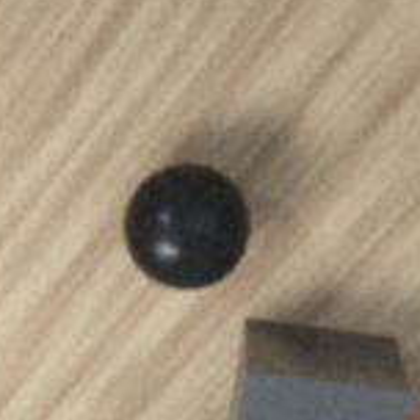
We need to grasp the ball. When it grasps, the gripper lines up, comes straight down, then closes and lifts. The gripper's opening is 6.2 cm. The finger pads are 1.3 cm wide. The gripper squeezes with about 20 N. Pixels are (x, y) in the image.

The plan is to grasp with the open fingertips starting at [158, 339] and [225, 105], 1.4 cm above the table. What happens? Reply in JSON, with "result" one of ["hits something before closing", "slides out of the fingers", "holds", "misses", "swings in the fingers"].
{"result": "holds"}
